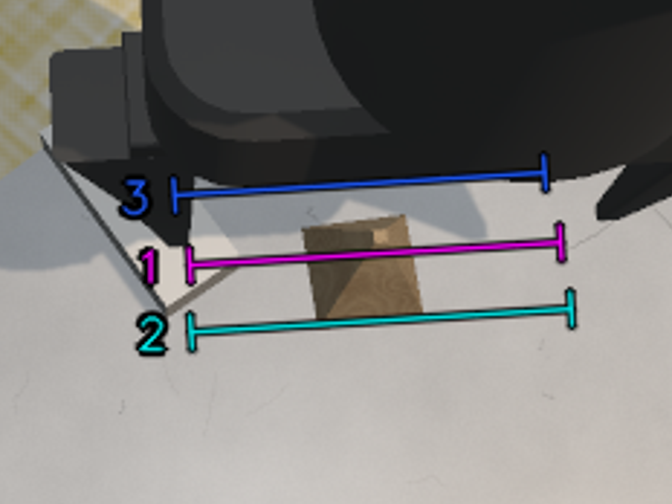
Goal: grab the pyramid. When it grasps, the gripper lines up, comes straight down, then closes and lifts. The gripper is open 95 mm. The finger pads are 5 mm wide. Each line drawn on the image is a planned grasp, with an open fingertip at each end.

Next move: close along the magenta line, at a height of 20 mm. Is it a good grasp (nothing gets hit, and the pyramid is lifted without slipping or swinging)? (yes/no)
yes
